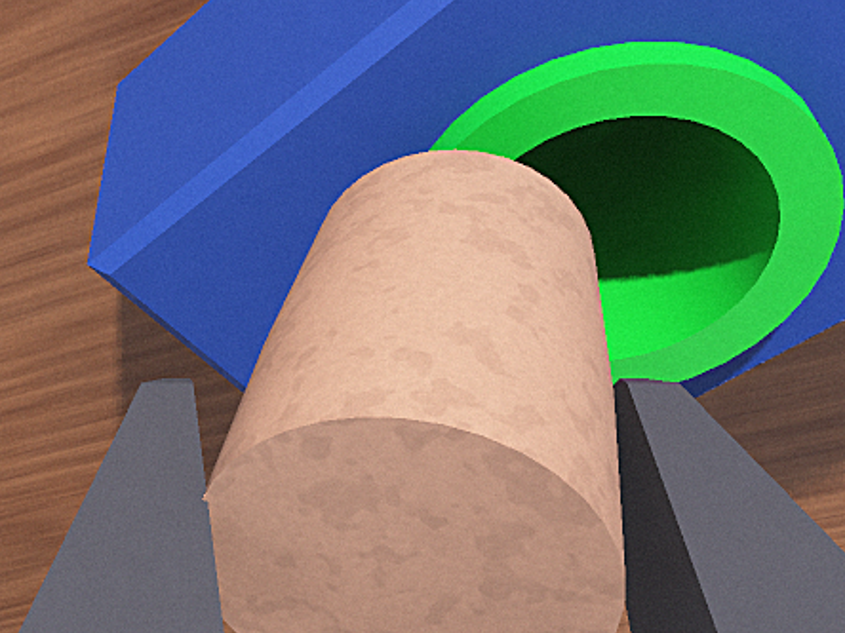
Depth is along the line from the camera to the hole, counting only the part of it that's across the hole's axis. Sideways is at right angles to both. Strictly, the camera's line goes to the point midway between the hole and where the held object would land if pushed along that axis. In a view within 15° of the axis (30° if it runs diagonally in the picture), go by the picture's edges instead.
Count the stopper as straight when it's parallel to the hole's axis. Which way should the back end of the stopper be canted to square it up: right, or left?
It should be canted right.
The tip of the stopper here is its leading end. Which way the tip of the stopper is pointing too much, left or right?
It points too much to the right.
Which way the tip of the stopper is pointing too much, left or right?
It points too much to the right.
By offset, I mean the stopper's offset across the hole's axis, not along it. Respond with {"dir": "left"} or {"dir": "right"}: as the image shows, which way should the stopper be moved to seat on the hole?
{"dir": "right"}
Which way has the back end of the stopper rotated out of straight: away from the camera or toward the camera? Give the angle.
Toward the camera, 5°
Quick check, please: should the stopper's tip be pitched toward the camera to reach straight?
Yes
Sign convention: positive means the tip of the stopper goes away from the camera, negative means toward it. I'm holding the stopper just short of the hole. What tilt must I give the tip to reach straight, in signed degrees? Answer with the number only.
-5
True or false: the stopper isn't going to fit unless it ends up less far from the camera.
False
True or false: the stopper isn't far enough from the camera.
True
